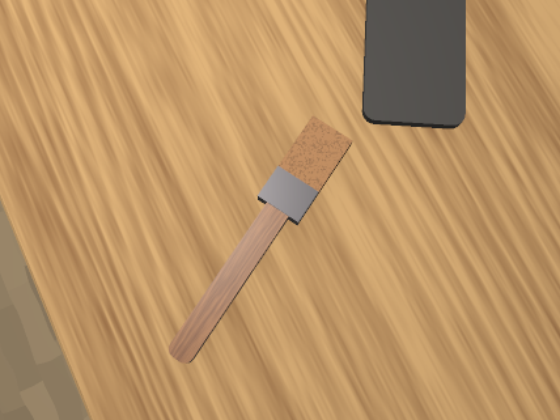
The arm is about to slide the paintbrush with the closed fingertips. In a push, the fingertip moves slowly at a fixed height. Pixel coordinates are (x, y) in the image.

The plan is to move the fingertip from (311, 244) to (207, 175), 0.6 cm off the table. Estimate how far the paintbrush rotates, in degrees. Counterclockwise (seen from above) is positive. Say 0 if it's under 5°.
30
